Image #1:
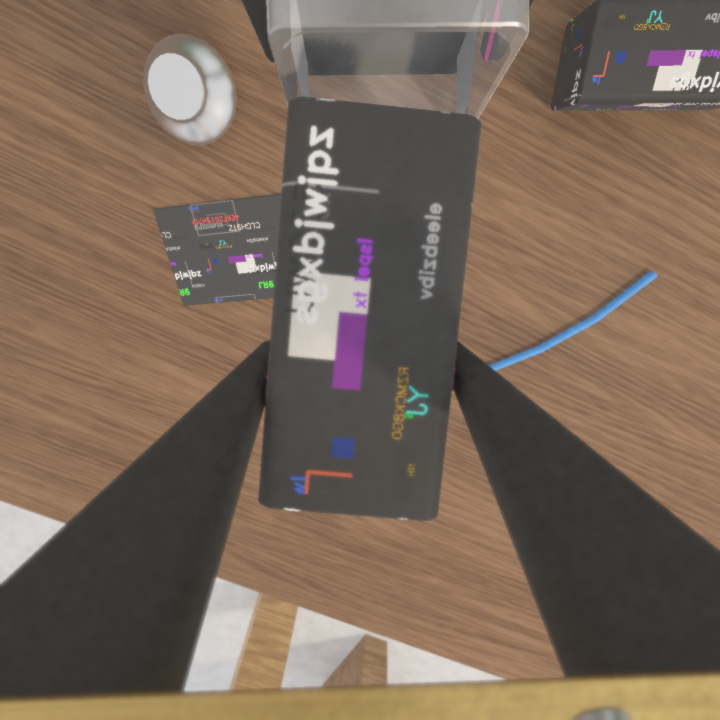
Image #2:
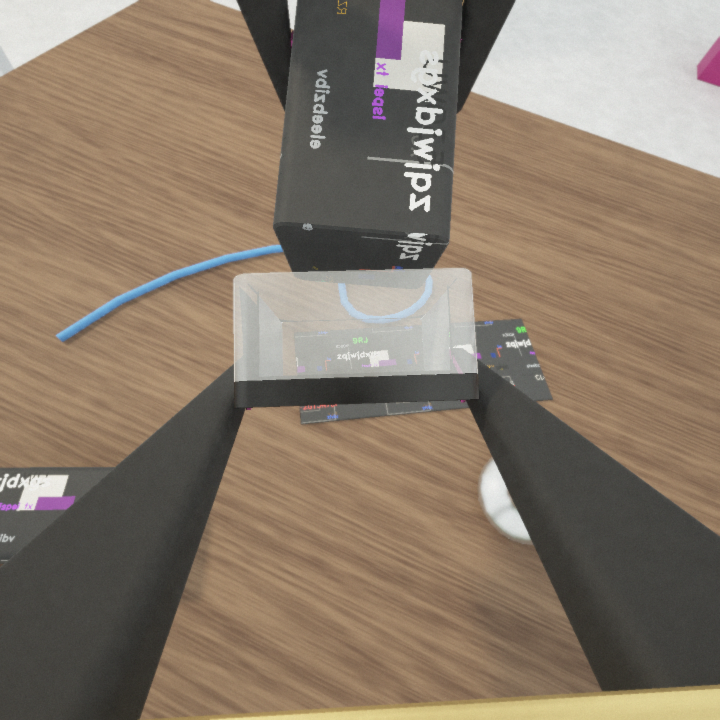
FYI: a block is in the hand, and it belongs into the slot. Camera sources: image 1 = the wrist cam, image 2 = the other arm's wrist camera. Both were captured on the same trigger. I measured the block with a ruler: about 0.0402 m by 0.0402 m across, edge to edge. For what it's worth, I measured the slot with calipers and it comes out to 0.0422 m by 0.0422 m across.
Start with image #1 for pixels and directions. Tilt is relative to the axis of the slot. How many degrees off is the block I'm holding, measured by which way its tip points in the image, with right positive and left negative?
7°

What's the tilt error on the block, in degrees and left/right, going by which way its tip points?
7° right

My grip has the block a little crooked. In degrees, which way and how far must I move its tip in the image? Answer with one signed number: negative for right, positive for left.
7°

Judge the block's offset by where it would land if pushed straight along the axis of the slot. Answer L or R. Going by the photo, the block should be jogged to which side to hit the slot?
R

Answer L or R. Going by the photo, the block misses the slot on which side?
L

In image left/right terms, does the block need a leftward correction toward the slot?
No

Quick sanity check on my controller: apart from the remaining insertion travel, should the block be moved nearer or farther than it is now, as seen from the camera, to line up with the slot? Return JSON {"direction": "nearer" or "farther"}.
{"direction": "nearer"}

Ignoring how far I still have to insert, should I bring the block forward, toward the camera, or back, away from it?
I should bring it forward.

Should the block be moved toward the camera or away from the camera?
toward the camera
